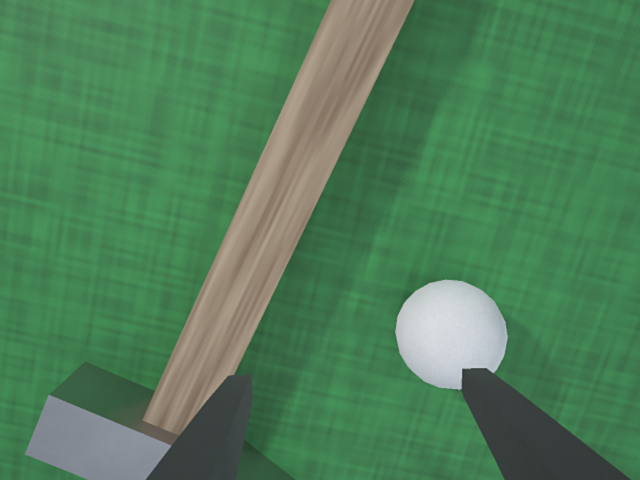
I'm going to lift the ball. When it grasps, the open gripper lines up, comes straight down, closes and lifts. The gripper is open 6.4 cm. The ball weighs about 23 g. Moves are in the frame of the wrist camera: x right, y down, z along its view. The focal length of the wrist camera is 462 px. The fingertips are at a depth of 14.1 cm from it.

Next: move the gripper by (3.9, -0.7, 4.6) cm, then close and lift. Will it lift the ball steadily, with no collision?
Yes

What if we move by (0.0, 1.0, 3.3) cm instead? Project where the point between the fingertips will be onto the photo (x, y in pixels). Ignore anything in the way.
(350, 381)

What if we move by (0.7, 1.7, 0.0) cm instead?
(380, 438)

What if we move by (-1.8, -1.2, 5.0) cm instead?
(303, 316)

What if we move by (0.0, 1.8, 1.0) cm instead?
(354, 428)

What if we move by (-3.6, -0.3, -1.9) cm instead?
(228, 392)

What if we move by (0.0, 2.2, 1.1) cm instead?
(354, 437)
